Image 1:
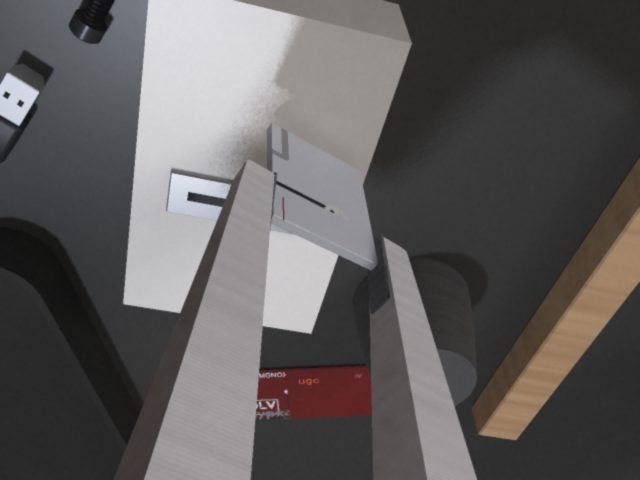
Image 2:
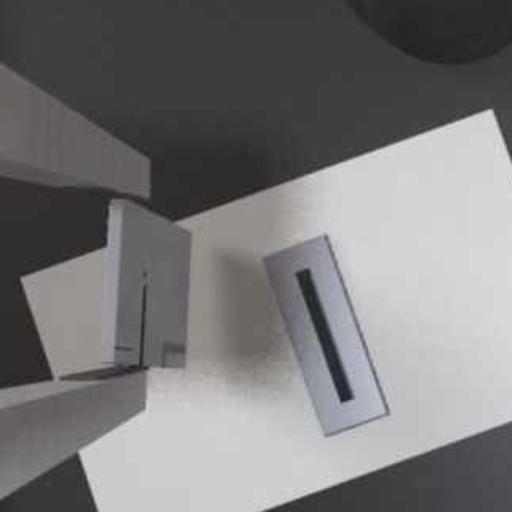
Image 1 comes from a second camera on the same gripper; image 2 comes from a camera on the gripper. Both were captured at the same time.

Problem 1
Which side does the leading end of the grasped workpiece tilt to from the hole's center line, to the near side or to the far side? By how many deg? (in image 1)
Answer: 2 degrees to the near side
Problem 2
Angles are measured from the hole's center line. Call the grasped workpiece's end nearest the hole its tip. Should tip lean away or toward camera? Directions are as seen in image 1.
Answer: away
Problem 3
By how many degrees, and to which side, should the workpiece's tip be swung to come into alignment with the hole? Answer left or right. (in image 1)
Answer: 3 degrees, right
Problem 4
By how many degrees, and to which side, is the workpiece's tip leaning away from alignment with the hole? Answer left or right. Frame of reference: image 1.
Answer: 3 degrees, left
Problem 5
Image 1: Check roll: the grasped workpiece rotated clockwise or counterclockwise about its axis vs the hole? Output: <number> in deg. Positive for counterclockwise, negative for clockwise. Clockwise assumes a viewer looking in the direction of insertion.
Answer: -20
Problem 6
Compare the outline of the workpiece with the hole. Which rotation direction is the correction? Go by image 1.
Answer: Counterclockwise
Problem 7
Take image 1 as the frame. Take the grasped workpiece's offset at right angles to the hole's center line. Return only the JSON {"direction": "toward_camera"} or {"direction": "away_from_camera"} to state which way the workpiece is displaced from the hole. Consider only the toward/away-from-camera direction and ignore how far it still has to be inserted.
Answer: {"direction": "toward_camera"}
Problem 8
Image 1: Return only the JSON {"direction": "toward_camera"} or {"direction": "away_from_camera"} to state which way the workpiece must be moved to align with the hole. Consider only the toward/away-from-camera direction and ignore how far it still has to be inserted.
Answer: {"direction": "away_from_camera"}
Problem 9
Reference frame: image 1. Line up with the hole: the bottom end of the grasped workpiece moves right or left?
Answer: left
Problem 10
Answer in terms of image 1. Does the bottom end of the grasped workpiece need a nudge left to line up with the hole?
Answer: yes
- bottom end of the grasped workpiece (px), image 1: [314, 150]
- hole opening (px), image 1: [238, 205]
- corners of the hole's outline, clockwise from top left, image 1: [188, 191], [288, 210], [286, 219], [186, 200]
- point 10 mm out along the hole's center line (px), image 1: [234, 230]
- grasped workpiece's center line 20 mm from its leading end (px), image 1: [320, 205]
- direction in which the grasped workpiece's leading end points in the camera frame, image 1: [-0.07, -0.65, 0.75]
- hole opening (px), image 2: [324, 335]
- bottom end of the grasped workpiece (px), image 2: [183, 299]
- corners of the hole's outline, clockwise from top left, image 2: [294, 272], [309, 267], [355, 398], [340, 403]
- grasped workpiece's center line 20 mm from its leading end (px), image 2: [142, 288]
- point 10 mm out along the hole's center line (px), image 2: [313, 335]
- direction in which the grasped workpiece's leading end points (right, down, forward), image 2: [0.00, 0.12, 0.99]
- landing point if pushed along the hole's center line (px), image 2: [187, 300]
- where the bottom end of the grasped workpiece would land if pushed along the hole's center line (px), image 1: [314, 144]
